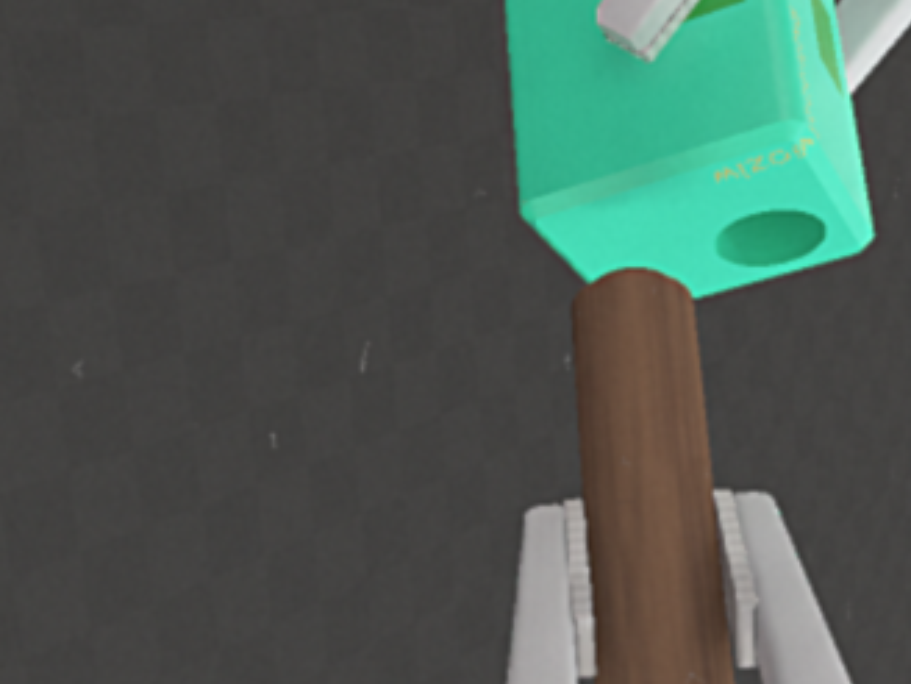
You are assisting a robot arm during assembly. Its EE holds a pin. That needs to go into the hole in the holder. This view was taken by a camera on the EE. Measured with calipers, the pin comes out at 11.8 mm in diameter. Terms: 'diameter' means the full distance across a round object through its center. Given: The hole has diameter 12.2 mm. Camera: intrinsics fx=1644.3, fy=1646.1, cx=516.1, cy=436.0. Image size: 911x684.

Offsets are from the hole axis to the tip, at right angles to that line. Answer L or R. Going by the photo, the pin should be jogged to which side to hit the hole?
R
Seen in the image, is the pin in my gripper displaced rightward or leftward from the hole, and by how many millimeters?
Leftward, 15 mm
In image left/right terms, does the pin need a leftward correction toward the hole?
No
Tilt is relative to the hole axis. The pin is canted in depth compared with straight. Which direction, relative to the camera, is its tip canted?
Away from the camera
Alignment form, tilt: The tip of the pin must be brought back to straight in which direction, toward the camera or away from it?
The tip must be brought back 6° toward the camera.
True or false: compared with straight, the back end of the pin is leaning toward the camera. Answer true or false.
true
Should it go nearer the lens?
No
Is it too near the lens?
Yes
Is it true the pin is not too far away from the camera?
Yes
